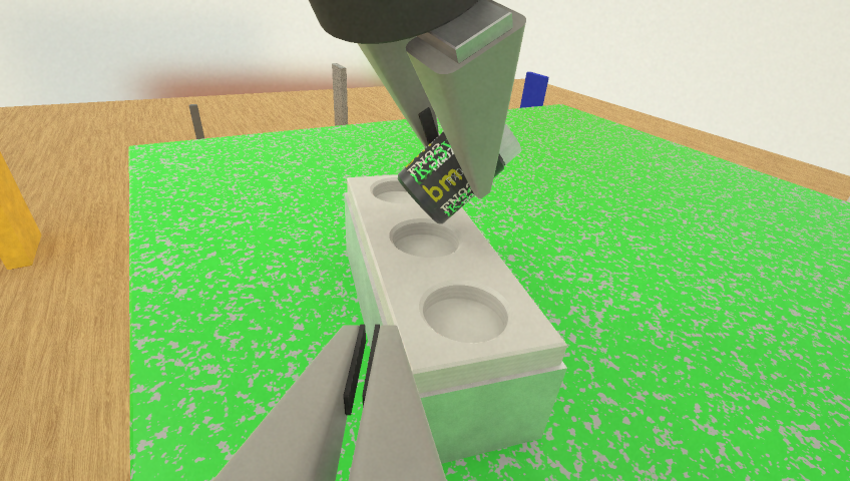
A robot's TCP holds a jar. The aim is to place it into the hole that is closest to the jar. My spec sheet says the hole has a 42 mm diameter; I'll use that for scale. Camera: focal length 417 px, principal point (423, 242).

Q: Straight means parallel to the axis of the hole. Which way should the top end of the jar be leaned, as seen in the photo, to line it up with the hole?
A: Left

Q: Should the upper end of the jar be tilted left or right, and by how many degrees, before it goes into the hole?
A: Left, 43 degrees

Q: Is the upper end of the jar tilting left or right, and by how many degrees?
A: Right, 43 degrees

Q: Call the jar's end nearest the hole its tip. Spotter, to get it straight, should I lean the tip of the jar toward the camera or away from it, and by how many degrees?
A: Away from the camera, 22°

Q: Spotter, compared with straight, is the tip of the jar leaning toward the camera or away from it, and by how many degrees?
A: Toward the camera, 22°

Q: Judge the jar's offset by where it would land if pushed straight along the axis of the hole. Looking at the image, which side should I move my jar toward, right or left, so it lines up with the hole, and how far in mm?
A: Right, 6.5 mm

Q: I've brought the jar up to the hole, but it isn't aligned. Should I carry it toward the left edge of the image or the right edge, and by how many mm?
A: The right edge, 6.5 mm
